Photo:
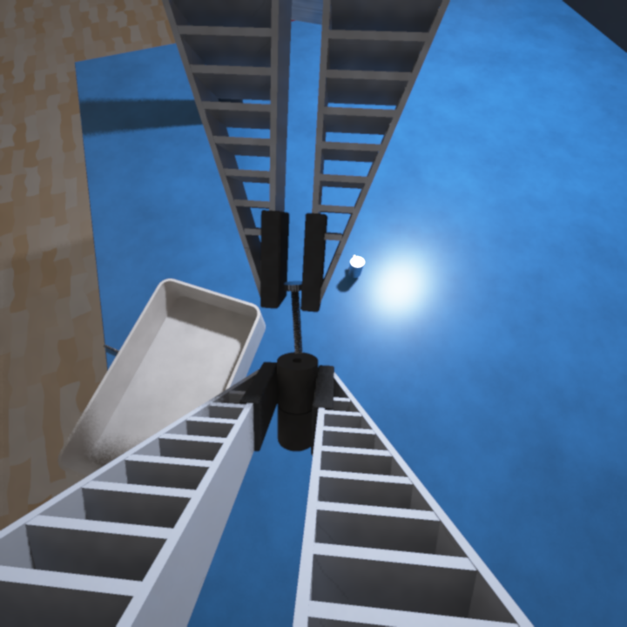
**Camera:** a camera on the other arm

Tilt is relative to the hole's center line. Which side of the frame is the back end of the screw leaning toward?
Left
